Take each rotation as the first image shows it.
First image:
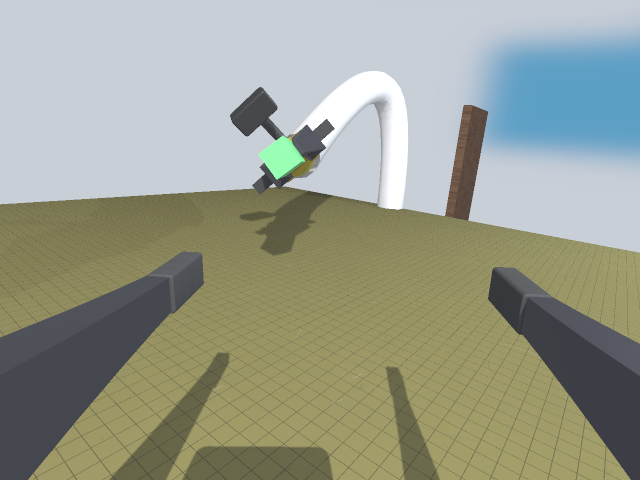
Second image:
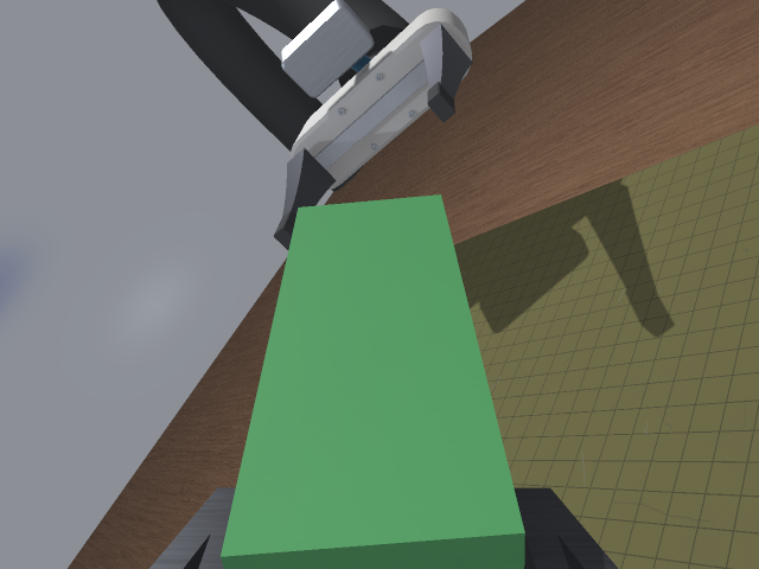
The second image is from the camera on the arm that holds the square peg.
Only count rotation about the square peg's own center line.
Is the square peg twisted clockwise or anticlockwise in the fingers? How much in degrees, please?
clockwise, 5°
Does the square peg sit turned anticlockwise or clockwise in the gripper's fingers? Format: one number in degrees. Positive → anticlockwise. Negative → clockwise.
-5
